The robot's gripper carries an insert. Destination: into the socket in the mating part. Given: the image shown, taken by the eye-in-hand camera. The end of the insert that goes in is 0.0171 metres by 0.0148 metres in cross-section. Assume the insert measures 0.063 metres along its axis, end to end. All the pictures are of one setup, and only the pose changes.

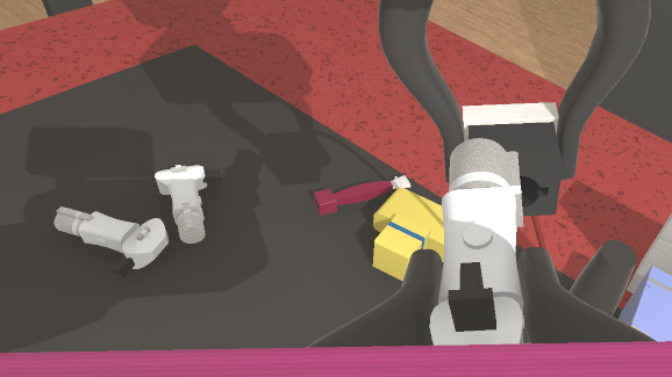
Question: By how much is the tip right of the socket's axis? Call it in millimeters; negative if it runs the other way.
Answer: -8.9
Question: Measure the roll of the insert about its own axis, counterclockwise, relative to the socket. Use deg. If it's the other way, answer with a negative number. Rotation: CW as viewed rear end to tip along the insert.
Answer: 4.2
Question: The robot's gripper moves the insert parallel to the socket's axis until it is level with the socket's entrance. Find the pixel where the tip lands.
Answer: [477, 131]

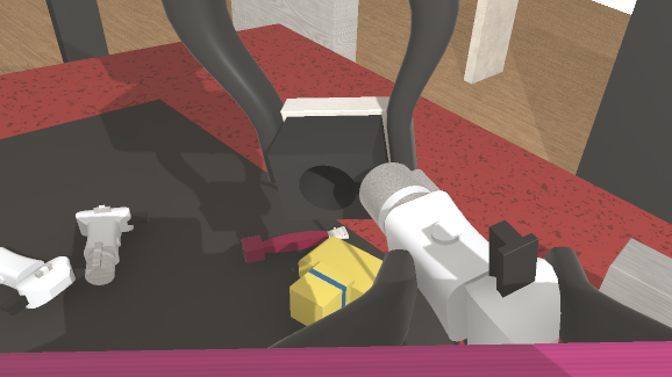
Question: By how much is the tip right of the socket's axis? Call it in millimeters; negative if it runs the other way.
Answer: 13.9
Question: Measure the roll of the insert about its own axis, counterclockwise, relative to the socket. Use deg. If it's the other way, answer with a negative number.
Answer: 0.0
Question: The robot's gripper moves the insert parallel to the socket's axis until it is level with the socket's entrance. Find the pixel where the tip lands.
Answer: [388, 174]

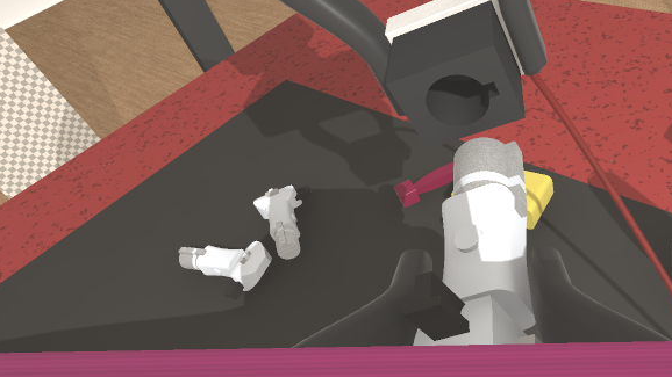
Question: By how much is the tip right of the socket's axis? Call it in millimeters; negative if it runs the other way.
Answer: 6.1
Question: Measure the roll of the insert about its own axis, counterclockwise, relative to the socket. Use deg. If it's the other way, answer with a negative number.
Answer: 4.3
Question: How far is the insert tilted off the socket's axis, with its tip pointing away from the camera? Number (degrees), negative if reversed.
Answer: -0.4
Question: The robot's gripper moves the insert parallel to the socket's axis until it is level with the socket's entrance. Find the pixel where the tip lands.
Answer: [482, 148]

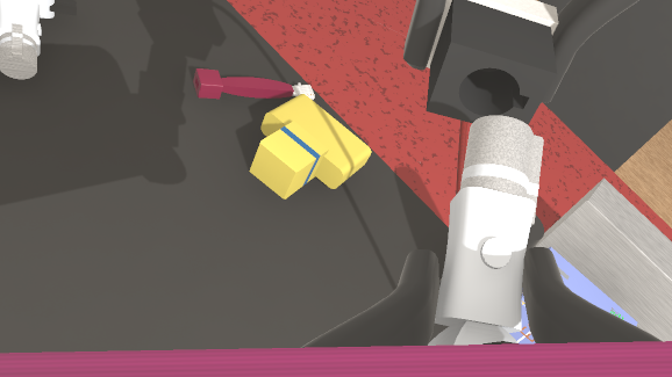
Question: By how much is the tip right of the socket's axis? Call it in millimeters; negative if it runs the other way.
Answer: 2.8
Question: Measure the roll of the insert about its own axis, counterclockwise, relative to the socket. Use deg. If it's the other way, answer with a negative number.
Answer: 1.2
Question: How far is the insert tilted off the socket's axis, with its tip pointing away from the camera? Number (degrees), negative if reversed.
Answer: -19.6
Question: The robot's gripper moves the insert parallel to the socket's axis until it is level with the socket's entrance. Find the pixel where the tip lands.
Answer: [500, 92]

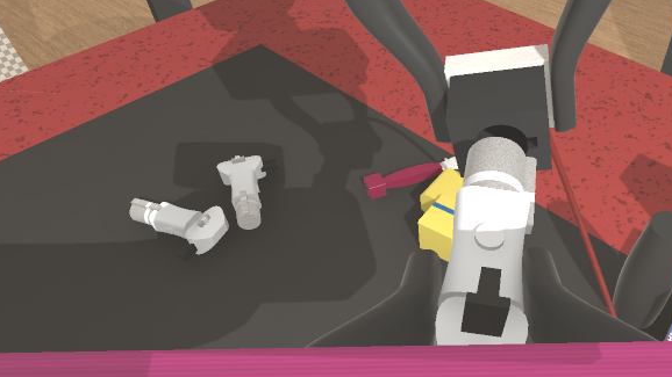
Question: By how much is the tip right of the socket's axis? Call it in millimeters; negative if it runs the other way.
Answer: -1.0
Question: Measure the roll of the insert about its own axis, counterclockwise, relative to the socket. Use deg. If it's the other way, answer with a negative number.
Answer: -15.3
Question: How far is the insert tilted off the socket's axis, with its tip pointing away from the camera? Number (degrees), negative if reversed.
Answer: -0.7
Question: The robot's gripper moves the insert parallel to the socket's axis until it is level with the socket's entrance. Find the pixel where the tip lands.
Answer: [497, 129]

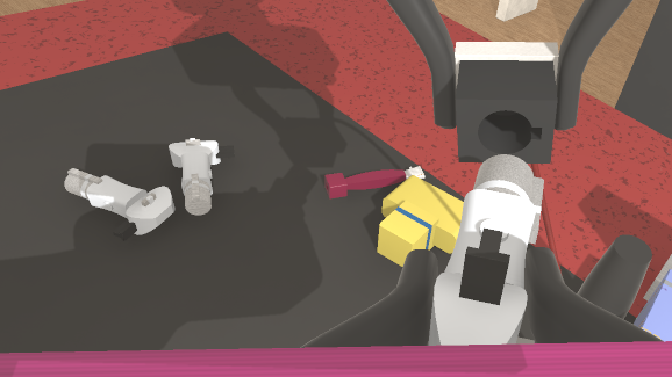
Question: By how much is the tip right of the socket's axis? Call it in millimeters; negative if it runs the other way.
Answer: 0.3
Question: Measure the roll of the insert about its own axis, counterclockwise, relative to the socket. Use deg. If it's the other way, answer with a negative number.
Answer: -7.1
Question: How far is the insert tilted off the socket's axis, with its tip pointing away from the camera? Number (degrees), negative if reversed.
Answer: 7.5
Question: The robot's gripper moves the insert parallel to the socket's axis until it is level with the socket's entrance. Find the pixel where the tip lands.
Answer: [506, 142]

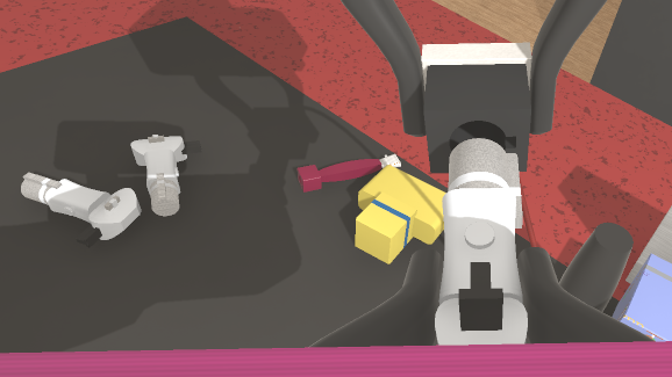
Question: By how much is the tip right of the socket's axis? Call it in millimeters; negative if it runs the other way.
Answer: 0.0
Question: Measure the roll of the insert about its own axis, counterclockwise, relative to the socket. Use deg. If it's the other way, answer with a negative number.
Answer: 0.0
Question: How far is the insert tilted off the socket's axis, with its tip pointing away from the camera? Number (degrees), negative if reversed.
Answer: 0.0
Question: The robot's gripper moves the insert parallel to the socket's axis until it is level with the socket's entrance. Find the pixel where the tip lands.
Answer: [478, 143]

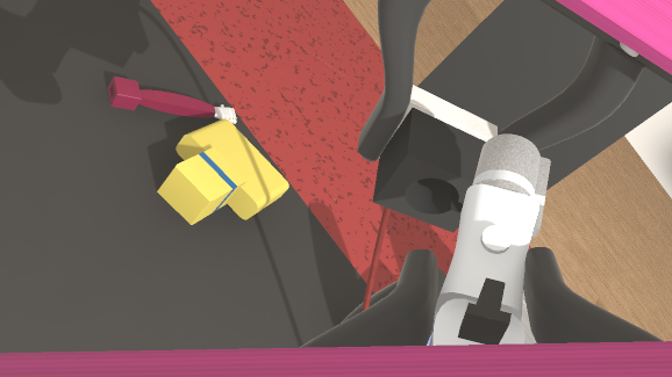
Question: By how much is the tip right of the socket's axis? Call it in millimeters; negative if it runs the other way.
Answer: 20.8
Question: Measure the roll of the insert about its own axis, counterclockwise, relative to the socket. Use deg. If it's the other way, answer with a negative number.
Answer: 22.5
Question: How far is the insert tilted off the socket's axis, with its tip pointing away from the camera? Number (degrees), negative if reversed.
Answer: -4.3
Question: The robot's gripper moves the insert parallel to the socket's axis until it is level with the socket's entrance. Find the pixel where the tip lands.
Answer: [510, 144]
